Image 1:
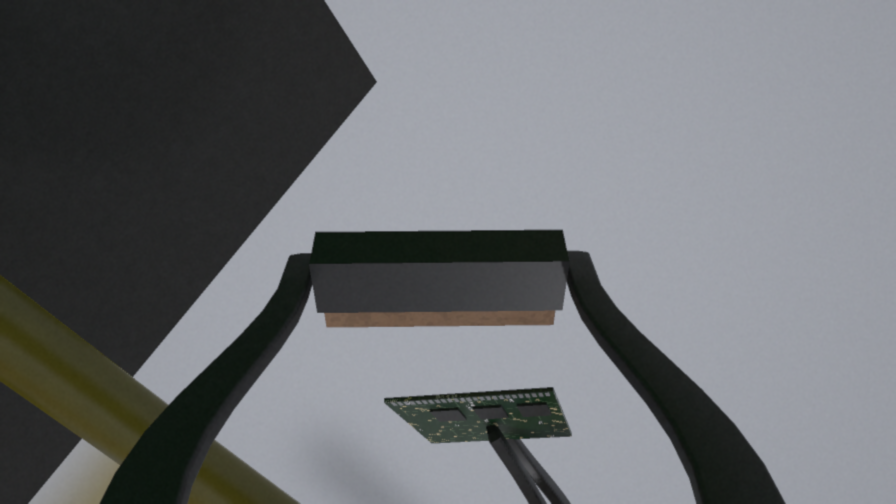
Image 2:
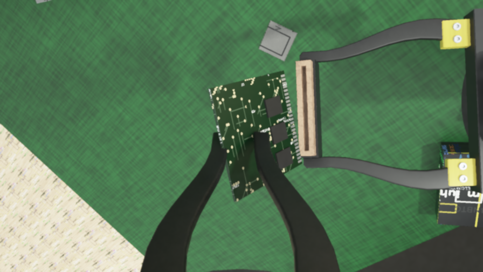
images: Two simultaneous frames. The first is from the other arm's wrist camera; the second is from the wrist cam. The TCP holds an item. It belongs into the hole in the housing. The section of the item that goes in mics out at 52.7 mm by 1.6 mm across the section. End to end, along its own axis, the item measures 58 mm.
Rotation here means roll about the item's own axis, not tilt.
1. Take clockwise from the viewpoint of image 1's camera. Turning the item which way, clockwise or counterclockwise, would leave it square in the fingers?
counterclockwise
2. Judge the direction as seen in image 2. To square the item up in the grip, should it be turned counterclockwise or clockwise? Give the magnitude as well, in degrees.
clockwise, 17°
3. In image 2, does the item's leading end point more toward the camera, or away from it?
away
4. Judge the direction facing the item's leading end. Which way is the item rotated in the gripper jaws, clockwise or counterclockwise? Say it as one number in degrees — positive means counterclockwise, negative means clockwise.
-17
